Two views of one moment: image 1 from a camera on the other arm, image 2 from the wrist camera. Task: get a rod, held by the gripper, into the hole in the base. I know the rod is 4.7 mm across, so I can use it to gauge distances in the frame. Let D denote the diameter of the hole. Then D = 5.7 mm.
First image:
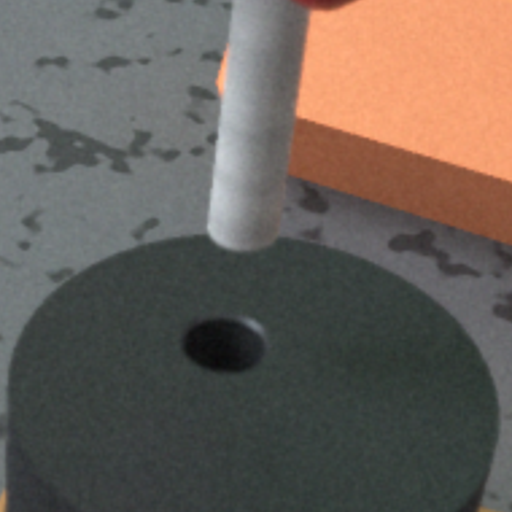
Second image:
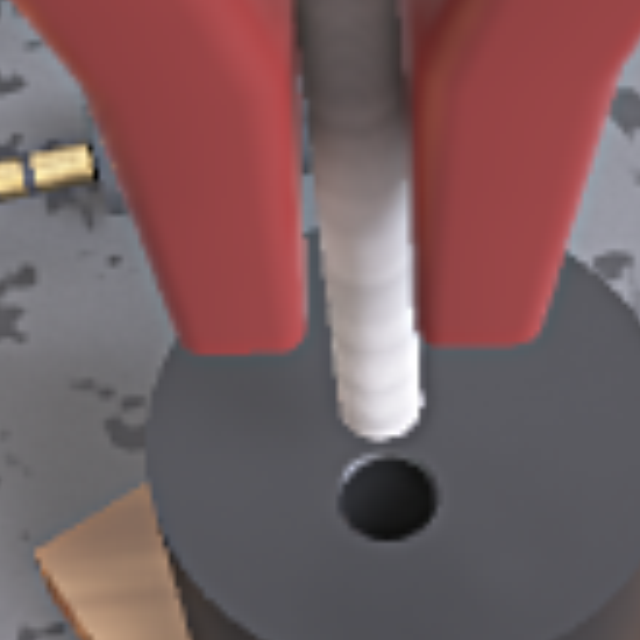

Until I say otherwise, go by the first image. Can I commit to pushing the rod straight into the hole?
Yes. It's lined up and straight, so slide it straight in.
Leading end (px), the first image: [243, 228]
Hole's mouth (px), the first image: [224, 342]
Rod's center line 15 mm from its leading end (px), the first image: [268, 37]
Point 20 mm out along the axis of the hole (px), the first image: [254, 110]
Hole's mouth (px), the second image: [387, 495]
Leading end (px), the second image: [380, 403]
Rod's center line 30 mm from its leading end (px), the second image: [351, 71]
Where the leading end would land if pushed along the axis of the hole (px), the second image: [387, 490]
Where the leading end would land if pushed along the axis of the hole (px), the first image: [228, 345]

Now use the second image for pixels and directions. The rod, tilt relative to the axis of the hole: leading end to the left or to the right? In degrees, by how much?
0°
